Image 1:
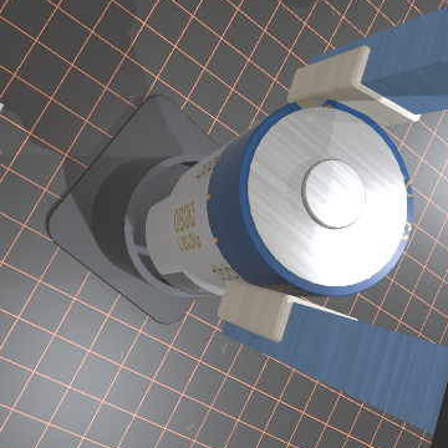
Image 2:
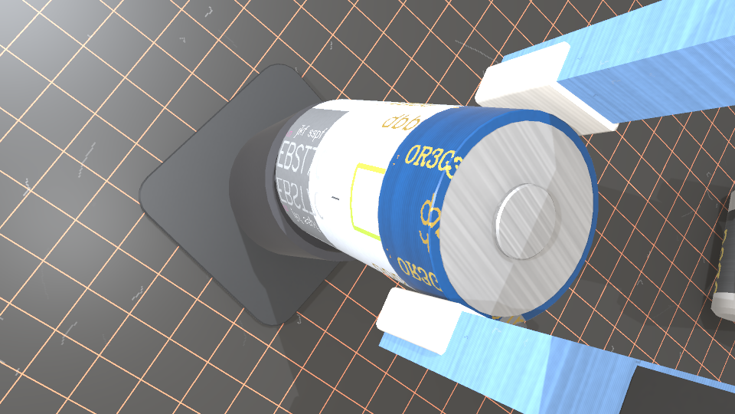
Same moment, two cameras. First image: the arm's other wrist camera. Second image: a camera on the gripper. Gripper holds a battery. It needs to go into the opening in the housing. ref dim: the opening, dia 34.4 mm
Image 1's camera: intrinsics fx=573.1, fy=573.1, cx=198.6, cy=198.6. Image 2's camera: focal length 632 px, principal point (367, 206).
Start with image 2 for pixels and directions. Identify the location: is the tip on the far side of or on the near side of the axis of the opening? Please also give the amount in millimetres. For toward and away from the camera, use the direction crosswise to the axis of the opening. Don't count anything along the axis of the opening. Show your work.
Image 2: tip at (342, 171), opening at (343, 180)
Image 1: tip at (206, 233), opening at (194, 225)
Let g be the gap along the axis, d the offset away from image 2's camera, and s the offset downward in image 2
s ≈ -2.3 mm
In image 2 it looks 0.1 mm out along the axis: 0.4 g + 0.92 d + 0.02 s = 0.1
In image 1 it looks 3.5 mm out along the axis: 0.41 g - 0.8 d - 0.44 s = 3.5
Solving: g = 3.5 mm, d = -1.3 mm
Answer: 1.3 mm to the near side
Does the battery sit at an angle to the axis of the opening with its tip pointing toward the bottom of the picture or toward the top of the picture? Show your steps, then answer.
Tip at (342, 171)
50 mm back along its center line: (476, 208)
If it were straight, that would be at (463, 144)
The difference has a component of 65.1 px toward the bottom of the picture
At about 6.15 px/mm, that's 65.1 / 6.15 = 10.6 mm
Its tail end leans asin(10.6 / 50) = 12° that way, so its tip points toward the top of the picture
Answer: up
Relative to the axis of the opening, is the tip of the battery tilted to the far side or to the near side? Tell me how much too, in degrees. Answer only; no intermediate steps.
1 degree to the near side
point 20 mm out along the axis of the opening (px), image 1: (228, 232)
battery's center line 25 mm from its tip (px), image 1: (244, 221)
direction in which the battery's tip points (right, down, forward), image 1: [-0.32, 0.16, 0.93]
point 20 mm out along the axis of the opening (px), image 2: (380, 173)
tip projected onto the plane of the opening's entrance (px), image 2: (336, 172)
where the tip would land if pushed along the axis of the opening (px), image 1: (200, 232)
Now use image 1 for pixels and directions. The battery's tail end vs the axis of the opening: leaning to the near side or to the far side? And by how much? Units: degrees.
7 degrees to the near side
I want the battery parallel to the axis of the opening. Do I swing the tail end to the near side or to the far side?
far side
